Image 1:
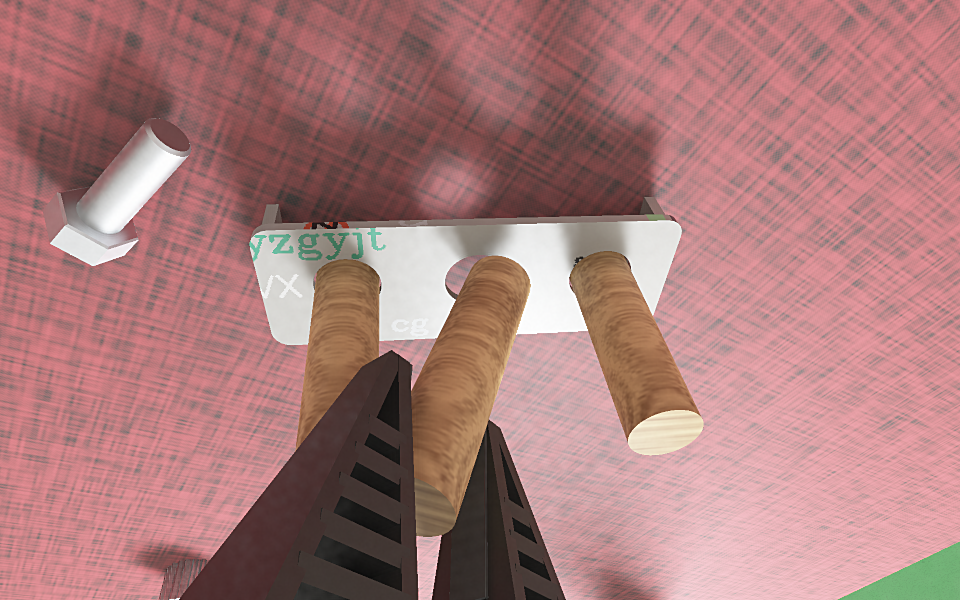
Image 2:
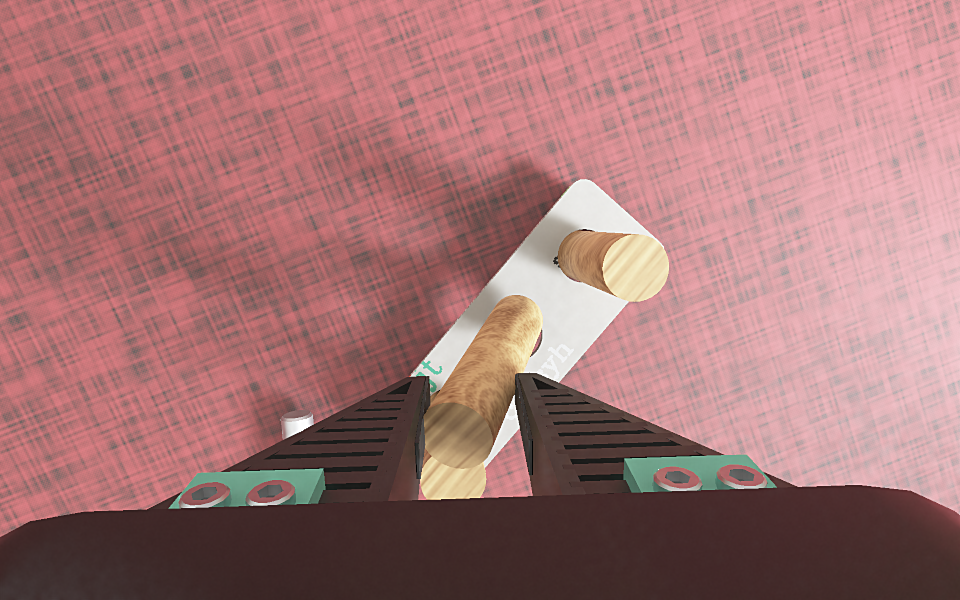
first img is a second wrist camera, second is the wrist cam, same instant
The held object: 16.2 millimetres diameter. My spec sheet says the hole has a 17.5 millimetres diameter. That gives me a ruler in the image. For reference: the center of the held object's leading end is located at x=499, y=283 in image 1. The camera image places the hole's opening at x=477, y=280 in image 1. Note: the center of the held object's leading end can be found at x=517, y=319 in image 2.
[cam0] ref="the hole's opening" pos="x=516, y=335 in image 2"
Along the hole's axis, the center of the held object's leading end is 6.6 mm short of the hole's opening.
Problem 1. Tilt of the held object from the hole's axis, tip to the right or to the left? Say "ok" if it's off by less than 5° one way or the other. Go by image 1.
right
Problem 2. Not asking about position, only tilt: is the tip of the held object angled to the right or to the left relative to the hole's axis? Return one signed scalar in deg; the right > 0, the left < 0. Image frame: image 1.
20
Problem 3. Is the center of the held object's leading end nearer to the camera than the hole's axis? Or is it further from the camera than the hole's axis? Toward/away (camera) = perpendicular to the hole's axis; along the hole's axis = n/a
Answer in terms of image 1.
nearer
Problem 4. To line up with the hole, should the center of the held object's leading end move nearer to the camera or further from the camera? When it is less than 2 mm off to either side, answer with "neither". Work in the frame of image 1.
further
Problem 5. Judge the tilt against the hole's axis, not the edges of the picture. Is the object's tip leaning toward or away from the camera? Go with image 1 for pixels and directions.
It's leaning away from the camera.
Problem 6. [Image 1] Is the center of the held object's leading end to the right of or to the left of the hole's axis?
right
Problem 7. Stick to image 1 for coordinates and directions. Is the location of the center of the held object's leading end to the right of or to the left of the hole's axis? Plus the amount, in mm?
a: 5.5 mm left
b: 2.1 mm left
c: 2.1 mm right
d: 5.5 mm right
d
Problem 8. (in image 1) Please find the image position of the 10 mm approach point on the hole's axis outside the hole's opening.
x=482, y=306
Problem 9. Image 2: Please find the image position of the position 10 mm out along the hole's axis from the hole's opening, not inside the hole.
x=520, y=341
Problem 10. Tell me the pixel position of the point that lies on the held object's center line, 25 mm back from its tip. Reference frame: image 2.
x=500, y=351
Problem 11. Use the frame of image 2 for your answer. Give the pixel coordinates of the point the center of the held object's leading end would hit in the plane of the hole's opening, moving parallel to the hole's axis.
x=515, y=315
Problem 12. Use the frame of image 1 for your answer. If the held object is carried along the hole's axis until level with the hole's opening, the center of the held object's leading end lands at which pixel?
x=495, y=266
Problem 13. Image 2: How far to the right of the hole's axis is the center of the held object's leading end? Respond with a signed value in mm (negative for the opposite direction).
-0.5
